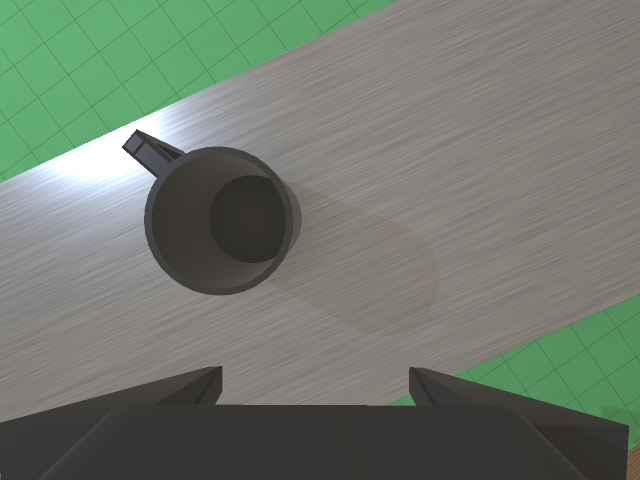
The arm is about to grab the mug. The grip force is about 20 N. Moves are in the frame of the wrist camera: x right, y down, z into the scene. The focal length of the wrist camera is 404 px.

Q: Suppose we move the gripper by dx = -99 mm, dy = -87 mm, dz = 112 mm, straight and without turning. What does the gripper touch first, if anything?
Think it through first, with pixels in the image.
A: Path of the gripper's tip: (315, 378) to (160, 178)
Height above the table: 153 mm to 35 mm
After 73 mm, a finger hits the mug at (156, 255).
Answer: The mug

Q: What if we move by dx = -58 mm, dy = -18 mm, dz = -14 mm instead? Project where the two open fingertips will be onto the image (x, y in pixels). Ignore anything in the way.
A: (27, 337) and (234, 338)

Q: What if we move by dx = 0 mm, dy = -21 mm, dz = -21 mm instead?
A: (205, 331) and (424, 332)

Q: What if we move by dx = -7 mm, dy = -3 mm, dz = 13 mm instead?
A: (211, 358) and (382, 359)

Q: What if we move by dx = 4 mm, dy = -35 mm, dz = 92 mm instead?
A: (267, 263) and (380, 264)

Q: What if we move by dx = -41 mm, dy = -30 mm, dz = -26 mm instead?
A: (57, 303) and (286, 305)

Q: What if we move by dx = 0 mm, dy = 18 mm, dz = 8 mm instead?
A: (227, 419) and (404, 420)

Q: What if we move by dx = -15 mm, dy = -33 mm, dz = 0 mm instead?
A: (180, 283) and (366, 284)

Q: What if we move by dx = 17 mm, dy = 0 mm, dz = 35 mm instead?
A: (280, 350) and (429, 351)
